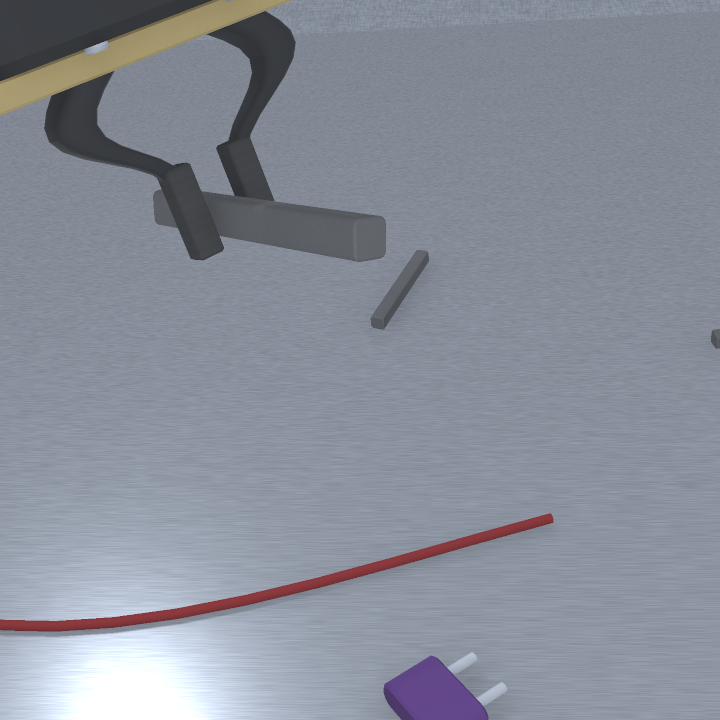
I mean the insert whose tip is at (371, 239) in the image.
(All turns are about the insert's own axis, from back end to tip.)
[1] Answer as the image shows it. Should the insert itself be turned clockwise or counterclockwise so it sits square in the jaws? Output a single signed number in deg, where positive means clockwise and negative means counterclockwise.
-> -17.7
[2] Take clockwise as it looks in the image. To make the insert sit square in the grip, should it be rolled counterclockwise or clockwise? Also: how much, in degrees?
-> Counterclockwise, 17.7°
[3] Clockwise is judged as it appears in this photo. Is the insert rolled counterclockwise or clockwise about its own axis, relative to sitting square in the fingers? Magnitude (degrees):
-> Clockwise, 17.7°
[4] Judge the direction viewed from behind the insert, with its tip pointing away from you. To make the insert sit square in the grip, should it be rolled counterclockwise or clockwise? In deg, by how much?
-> Clockwise, 17.7°
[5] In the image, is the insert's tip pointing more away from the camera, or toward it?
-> Toward
